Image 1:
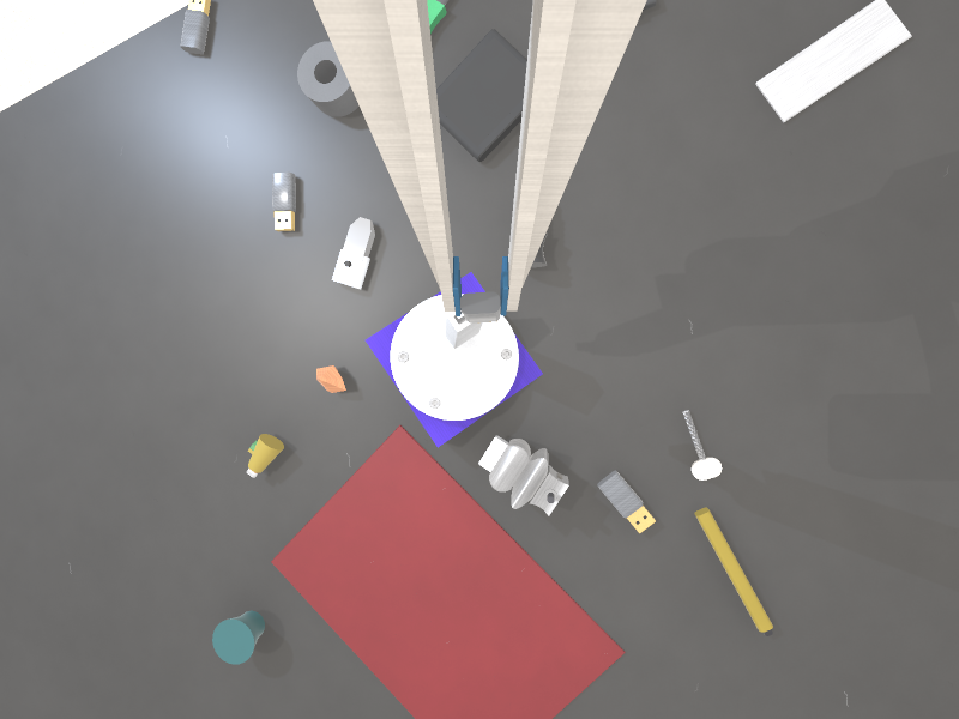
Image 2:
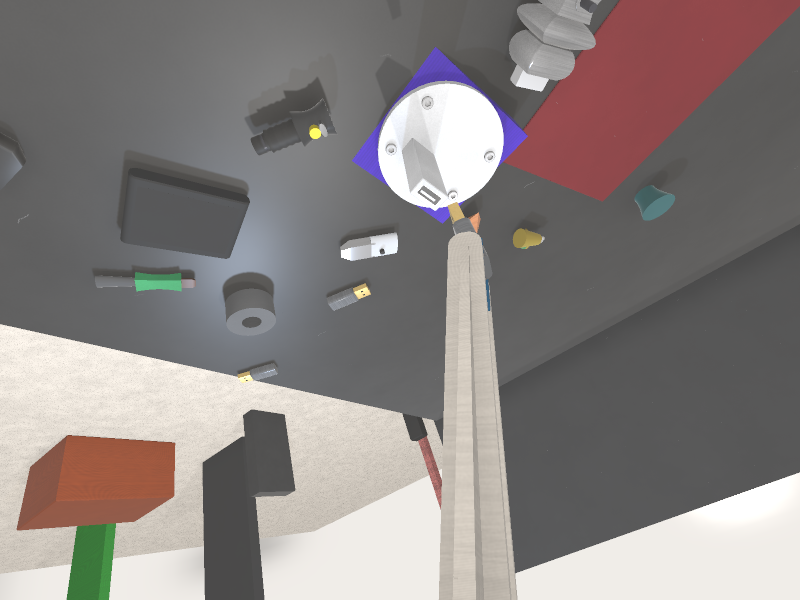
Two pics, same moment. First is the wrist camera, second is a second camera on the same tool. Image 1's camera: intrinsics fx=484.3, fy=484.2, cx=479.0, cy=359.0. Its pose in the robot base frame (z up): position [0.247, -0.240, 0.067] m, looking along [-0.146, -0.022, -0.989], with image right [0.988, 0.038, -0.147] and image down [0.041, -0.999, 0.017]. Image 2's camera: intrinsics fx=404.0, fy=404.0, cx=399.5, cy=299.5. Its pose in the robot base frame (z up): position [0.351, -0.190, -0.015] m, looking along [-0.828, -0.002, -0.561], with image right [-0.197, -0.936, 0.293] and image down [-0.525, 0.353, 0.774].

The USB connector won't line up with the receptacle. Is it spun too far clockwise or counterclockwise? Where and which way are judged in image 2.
It's spun 32° too far clockwise.
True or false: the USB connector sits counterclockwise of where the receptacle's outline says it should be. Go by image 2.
False.
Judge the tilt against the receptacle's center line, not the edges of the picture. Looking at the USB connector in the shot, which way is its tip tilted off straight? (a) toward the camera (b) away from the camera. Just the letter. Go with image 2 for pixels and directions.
a
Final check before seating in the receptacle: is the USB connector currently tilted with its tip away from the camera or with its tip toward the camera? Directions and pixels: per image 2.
It is tilted with its tip 7° toward the camera.
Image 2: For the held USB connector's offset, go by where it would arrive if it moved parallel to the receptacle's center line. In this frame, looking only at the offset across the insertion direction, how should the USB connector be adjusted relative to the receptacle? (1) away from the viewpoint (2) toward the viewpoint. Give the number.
1
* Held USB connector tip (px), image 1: (483, 317)
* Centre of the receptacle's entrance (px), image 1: (466, 313)
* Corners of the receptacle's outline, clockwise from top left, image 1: (453, 316), (474, 302), (480, 310), (459, 324)
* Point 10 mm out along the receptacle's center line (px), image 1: (468, 308)
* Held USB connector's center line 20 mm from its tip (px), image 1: (481, 309)
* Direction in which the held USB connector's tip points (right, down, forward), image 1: [0.04, 0.05, 1.00]
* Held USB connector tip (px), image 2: (454, 213)
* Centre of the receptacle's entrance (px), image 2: (429, 195)
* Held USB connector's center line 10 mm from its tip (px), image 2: (461, 227)
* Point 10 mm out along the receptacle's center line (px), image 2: (432, 205)
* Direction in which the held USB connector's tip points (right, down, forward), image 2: [-0.20, -0.74, 0.64]
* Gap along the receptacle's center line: 30.4 mm
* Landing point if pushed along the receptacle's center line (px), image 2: (444, 180)
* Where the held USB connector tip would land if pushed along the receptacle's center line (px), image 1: (478, 331)
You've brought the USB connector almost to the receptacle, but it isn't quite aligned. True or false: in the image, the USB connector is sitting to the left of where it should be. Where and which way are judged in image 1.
False
